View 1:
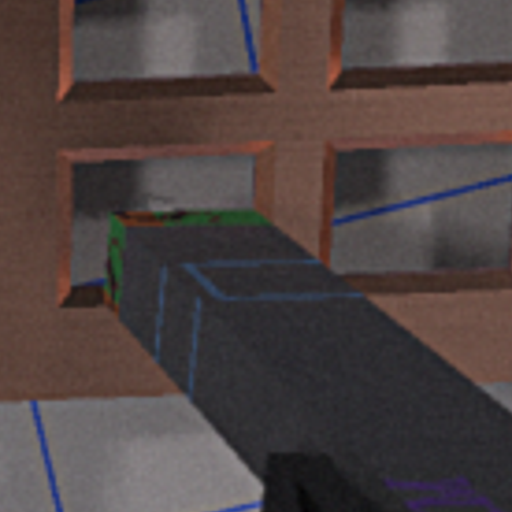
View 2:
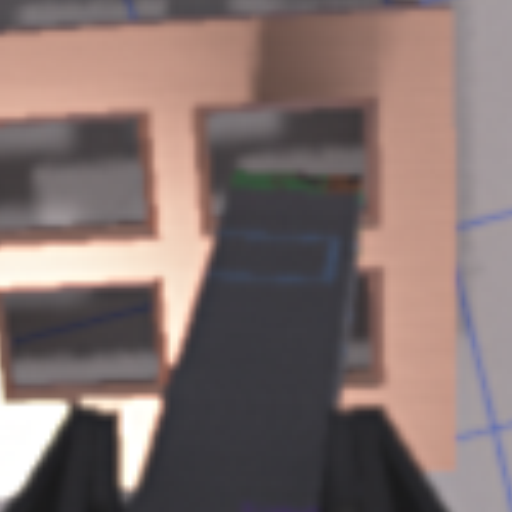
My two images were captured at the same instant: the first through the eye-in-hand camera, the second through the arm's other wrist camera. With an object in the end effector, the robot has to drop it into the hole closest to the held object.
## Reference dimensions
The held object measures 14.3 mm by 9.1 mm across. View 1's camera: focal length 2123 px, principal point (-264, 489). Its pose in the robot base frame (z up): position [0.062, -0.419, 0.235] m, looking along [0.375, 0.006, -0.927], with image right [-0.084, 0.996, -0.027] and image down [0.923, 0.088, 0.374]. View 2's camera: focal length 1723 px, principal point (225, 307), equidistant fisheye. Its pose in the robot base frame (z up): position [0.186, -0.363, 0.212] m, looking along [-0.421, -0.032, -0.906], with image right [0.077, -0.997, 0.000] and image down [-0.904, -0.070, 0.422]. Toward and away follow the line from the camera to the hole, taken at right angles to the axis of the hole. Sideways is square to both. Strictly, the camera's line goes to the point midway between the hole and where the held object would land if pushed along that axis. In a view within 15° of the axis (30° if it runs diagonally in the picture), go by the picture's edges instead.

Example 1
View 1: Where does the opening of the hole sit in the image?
(165, 226)

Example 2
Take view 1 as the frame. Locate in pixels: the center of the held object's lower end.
(178, 255)

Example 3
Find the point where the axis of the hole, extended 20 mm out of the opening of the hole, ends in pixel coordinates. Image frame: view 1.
(198, 280)

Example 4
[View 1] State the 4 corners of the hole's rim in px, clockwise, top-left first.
(73, 165), (259, 157), (254, 285), (72, 293)

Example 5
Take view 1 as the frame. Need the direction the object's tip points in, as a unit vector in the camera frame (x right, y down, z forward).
[-0.09, -0.37, 0.92]

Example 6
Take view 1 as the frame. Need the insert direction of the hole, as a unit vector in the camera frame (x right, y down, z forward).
[0.03, -0.37, 0.93]

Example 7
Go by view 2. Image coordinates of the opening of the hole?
(288, 168)

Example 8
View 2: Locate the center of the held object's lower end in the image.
(298, 209)

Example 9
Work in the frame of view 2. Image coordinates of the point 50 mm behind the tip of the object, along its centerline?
(251, 423)

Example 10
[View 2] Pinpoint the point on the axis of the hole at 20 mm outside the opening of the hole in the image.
(294, 232)

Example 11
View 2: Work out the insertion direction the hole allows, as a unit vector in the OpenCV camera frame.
[0.00, -0.42, 0.91]

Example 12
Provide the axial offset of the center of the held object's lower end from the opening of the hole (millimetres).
13 mm

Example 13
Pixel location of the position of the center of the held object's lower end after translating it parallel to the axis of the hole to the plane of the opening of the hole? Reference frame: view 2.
(294, 171)

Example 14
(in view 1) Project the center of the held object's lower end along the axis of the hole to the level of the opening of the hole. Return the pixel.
(158, 222)

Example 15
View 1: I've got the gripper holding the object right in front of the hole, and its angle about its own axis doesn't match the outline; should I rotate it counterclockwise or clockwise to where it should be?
Rotate it 3° counterclockwise.

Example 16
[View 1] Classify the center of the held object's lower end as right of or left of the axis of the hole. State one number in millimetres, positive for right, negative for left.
0

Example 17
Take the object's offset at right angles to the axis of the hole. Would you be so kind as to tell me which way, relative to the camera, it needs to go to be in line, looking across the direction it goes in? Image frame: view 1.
Away from the camera

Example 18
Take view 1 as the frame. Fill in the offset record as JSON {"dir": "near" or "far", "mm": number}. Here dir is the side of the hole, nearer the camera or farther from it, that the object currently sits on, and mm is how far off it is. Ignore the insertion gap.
{"dir": "near", "mm": 1}

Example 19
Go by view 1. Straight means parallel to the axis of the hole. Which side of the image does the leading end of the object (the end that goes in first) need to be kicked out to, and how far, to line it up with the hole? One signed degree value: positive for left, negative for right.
-6°
